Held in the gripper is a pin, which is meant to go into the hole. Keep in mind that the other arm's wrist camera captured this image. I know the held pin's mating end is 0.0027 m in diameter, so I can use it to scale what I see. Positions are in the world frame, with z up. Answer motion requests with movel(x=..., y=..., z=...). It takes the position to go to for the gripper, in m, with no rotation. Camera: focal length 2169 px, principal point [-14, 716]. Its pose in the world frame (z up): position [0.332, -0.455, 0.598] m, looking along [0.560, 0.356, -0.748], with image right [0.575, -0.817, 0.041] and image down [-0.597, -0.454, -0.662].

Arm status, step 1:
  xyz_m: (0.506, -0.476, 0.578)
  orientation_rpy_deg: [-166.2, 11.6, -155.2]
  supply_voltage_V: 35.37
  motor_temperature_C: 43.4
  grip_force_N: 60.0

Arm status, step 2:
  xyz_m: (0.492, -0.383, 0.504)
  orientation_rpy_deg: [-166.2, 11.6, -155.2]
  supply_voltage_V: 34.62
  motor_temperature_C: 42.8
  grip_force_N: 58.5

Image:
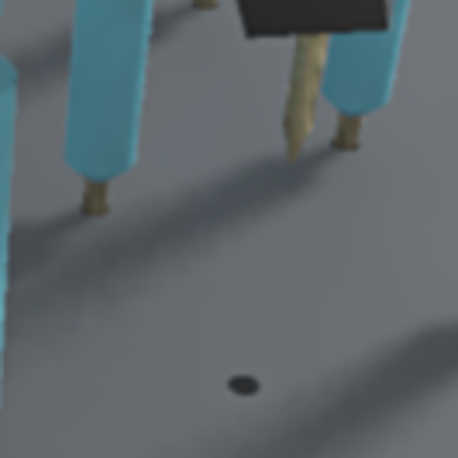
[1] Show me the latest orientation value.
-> [-166.2, 11.6, -155.2]

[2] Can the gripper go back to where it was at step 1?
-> movel(x=0.506, y=-0.476, z=0.578)

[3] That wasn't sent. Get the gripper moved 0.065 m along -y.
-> movel(x=0.492, y=-0.448, z=0.504)
